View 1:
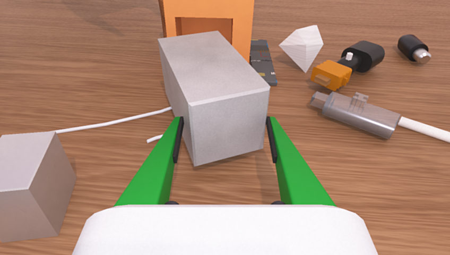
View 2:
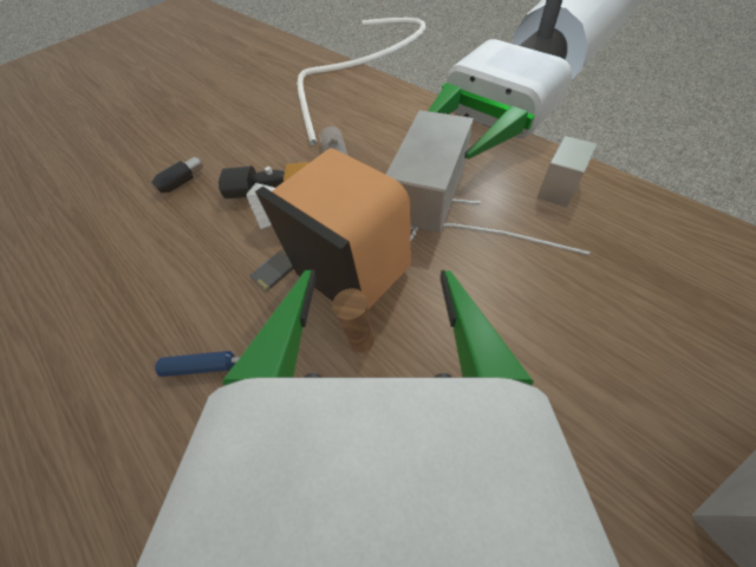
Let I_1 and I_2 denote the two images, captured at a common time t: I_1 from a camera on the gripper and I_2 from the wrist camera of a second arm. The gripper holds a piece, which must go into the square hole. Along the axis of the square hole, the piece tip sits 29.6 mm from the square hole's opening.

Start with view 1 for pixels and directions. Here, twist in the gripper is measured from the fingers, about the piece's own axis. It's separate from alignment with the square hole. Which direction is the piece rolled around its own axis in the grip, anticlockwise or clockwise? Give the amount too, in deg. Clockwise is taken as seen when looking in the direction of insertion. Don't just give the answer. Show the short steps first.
Across its tip, its midline runs from (163, 66) to (216, 58)
Square in the fingers, that would run from (163, 66) to (216, 58)
So it's rolled about 0°
Answer: 0 degrees
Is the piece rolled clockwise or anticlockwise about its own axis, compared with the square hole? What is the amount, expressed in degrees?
Anticlockwise, 1 degree
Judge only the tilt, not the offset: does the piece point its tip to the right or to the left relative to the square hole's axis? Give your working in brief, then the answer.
Tip at (190, 62)
50 mm back along its center line: (212, 98)
If it were straight, that would be at (182, 100)
The difference has a component of 28.7 px to the right
At about 1.7 px/mm, that's 28.7 / 1.7 = 16.9 mm
Its back end leans asin(16.9 / 50) = 20° that way, so its tip points to the left
Answer: Left
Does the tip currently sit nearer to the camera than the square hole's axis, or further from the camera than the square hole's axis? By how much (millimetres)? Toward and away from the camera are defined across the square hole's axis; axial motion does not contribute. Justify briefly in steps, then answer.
View 1: tip at (190, 62), square hole at (204, 45)
View 2: tip at (413, 207), square hole at (376, 227)
Let g be the gap along the axis, d the offset away from view 1's camera, and s the offset to the right in view 1
s ≈ -8.4 mm
In view 1 it looks 13.2 mm out along the axis: 0.4 g + 0.92 d + 0.04 s = 13.2
In view 2 it looks 28.4 mm out along the axis: 0.89 g - 0.33 d - 0.33 s = 28.4
Solving: g = 29.5 mm, d = 1.9 mm
Answer: Further, 1.9 mm
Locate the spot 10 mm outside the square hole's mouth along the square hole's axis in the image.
(203, 50)
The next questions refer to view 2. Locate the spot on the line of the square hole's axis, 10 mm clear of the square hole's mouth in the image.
(385, 218)
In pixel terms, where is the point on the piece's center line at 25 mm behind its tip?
(423, 183)
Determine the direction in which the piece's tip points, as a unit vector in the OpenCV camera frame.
[-0.35, 0.80, -0.48]
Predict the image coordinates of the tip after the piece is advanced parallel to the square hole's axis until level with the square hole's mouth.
(386, 233)
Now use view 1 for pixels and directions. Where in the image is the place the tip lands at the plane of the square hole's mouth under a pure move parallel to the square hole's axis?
(193, 45)
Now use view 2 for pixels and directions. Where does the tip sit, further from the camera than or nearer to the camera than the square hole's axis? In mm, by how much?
Nearer, 4.5 mm
